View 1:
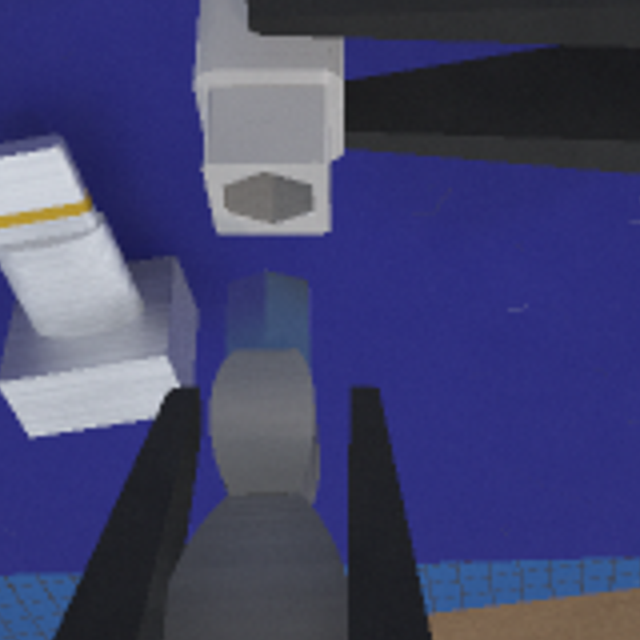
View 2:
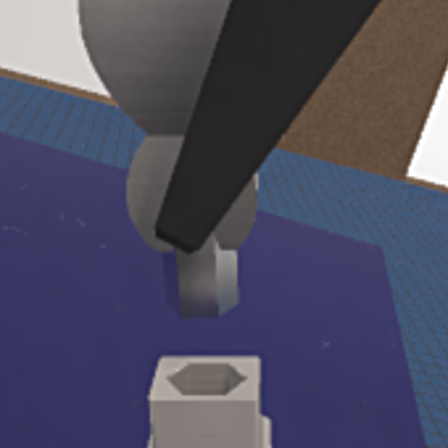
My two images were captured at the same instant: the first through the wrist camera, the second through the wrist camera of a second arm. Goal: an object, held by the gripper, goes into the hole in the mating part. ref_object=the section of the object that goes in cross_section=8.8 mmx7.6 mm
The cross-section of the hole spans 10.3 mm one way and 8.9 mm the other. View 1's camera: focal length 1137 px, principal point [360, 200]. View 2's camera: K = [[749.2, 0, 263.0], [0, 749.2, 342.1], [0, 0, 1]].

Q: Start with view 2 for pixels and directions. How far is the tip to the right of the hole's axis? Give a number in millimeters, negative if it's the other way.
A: -0.1

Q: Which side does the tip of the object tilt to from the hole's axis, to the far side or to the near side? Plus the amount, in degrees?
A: 1 degree to the far side

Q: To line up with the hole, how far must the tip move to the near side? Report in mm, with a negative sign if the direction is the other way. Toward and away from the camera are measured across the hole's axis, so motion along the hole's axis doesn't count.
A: -0.3

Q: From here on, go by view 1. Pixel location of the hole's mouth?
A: [269, 200]

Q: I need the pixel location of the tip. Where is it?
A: [269, 290]

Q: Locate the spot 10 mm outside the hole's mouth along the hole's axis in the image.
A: [266, 288]

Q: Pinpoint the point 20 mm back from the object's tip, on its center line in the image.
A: [267, 496]

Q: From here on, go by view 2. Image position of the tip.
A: [202, 305]

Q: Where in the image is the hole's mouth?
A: [206, 377]

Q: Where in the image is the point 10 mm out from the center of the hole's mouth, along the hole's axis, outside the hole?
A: [203, 305]

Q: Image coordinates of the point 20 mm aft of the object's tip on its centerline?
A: [192, 140]

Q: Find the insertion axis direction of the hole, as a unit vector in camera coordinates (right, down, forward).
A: [0.01, 0.90, 0.43]

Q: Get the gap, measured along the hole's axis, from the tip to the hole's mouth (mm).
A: 10.2

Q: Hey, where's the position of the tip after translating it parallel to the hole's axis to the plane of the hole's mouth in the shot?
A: [205, 378]

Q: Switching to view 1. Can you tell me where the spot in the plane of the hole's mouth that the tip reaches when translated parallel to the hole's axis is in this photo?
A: [272, 200]
